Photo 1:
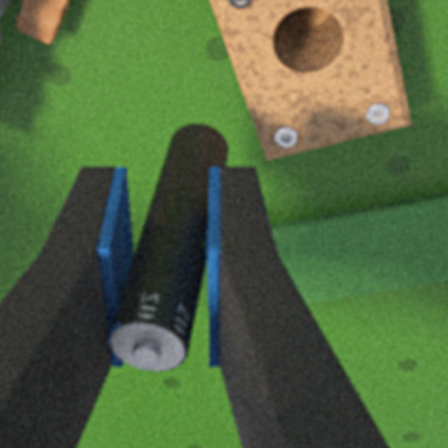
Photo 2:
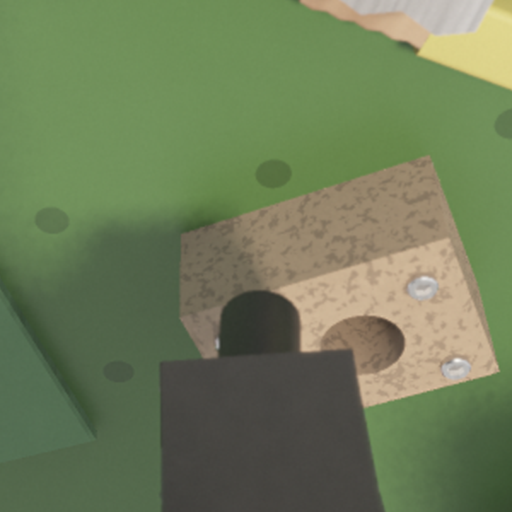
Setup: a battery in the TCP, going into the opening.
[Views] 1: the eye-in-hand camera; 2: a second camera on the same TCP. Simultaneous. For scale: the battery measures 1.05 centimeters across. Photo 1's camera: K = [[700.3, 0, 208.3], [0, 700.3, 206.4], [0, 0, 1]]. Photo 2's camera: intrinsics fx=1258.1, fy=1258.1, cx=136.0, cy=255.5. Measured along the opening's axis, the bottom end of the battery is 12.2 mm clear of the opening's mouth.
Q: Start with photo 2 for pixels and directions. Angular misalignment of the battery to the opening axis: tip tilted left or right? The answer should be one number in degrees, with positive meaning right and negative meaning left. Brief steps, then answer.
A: Tip at x=260, y=319
10 mm back along its center line: x=259, y=371
If it were straight, that would be at x=263, y=375
The difference has a component of 3.5 px left
At about 8.1 px/mm, that's 3.5 / 8.1 = 0.4 mm
Its rear end leans asin(0.4 / 10) = 2° that way, so its tip points right
So: +2
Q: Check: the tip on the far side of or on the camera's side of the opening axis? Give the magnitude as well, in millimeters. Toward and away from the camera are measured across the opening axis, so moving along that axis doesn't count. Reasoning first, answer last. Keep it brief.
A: Photo 2: tip at x=260, y=319, opening at x=362, y=345
Photo 1: tip at x=199, y=147, opening at x=307, y=40
Let g be the gap along the axis, d the offset away from photo 2's camera, and s the offset to the right in photo 2
s ≈ -13.5 mm
In photo 2 it looks -5.0 mm out along the axis: 0.72 g + 0.7 d + 0.04 s = -5.0
In photo 1 it looks -20.4 mm across the axis (right is positive): 0.99 d + 0.11 s = -20.4
Solving: g = 12.4 mm, d = -19.1 mm
So: 19.1 mm to the camera's side
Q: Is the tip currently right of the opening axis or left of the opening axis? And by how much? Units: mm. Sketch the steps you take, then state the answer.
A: Tip at x=260, y=319, opening at x=362, y=345
Gap along the axis ≈ 12.2 mm
Pushed straight in, it lands at x=256, y=257
Its miss has a component of 96.3 px left
Scale that way ≈ 7.14 px/mm
Offset = 96.3 / 7.14 = 13.5 mm
So: 13.5 mm left
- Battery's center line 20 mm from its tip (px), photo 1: x=179, y=223
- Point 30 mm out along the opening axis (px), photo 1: x=316, y=131
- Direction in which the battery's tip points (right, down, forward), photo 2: [0.09, -0.60, 0.79]
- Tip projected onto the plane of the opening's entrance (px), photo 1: x=204, y=111
